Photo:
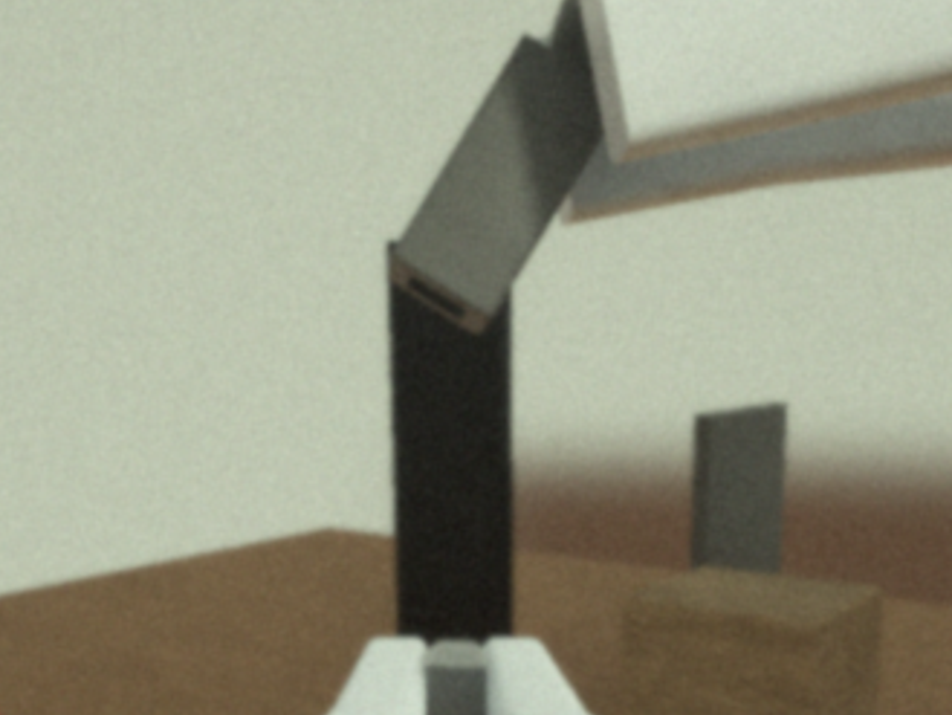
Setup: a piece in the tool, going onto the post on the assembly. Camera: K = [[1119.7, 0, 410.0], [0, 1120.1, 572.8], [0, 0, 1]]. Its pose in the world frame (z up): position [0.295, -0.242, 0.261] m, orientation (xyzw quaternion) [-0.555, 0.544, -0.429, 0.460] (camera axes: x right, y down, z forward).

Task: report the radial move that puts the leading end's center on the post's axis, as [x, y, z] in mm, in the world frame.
[-4.7, -2.1, 0.0]
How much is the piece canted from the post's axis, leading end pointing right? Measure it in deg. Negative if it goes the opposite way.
-31.2
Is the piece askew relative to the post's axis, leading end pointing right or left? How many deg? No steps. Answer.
31.2° left
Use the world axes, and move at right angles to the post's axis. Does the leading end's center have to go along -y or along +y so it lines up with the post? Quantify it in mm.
2 mm -y
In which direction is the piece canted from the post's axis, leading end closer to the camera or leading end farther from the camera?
Closer
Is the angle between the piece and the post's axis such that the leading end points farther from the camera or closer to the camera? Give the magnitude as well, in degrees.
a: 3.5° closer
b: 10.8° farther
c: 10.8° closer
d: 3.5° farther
c
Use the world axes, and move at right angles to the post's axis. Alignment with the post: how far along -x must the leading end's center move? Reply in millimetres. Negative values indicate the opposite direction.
5
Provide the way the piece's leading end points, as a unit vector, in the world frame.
[-0.17, 0.54, -0.83]
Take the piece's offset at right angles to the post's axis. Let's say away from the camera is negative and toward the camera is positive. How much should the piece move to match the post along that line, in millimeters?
+5 mm
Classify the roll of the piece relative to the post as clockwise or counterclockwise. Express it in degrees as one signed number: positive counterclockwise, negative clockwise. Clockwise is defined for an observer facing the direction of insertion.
3.6
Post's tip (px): (456, 644)
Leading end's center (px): (435, 297)
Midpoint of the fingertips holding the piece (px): (572, 95)
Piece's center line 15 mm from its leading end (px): (518, 160)
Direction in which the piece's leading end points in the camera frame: [-0.52, 0.85, 0.03]
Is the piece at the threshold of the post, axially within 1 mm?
No
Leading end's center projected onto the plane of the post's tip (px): (435, 631)
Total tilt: 32.8°
